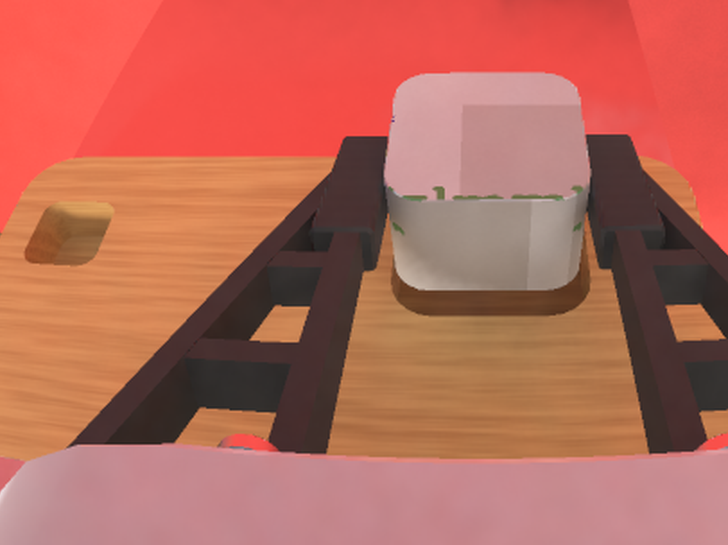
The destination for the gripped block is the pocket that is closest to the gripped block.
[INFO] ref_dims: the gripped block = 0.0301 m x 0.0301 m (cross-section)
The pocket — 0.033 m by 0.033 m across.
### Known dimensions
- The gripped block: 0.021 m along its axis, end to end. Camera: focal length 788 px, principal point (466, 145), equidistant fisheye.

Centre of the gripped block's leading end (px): (487, 221)
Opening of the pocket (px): (490, 239)
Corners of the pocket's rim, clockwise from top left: (402, 173), (577, 172), (594, 315), (387, 316)
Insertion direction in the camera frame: [0.02, 0.75, 0.66]
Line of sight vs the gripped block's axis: 43°
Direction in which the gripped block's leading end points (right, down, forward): [0.02, 0.75, 0.66]
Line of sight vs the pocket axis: 42°
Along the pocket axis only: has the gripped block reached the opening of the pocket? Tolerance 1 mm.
No
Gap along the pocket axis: 0.31 cm
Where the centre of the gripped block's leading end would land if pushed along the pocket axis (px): (487, 234)
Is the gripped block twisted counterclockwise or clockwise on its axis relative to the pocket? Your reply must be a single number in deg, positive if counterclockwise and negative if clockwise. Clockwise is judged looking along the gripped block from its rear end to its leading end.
0
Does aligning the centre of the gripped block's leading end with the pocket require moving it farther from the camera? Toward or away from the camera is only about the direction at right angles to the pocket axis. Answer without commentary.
No
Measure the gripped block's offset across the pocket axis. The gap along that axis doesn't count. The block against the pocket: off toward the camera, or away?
away
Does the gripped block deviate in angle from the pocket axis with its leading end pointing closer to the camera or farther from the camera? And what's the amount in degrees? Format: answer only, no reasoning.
0°
